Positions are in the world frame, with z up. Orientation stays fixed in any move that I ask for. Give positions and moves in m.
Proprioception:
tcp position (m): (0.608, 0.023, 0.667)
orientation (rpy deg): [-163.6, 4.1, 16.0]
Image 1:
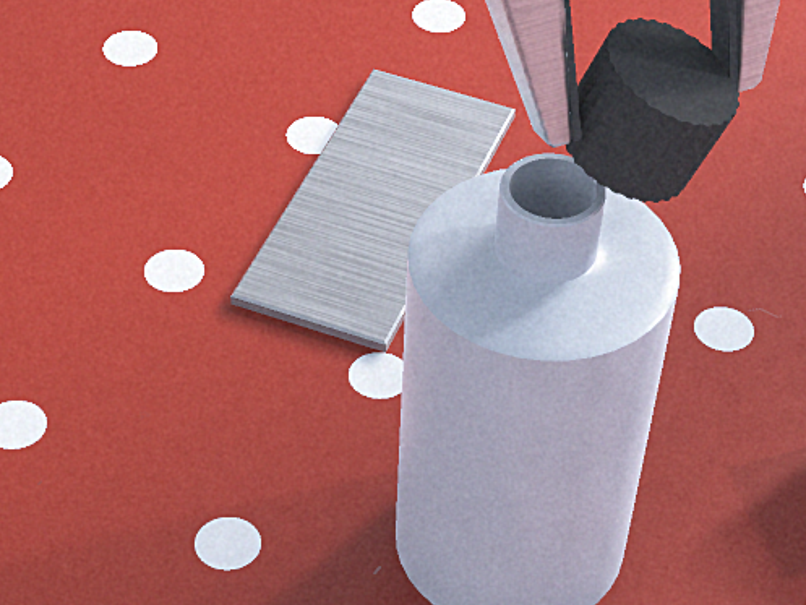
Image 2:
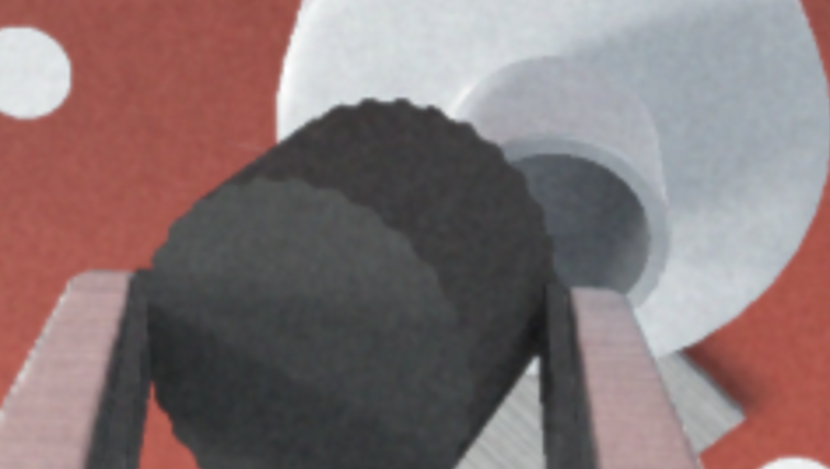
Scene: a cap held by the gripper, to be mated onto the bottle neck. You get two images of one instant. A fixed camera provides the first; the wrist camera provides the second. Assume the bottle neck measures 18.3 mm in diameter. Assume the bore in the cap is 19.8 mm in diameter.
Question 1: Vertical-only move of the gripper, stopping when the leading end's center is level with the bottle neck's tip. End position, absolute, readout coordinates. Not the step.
(0.608, 0.023, 0.660)
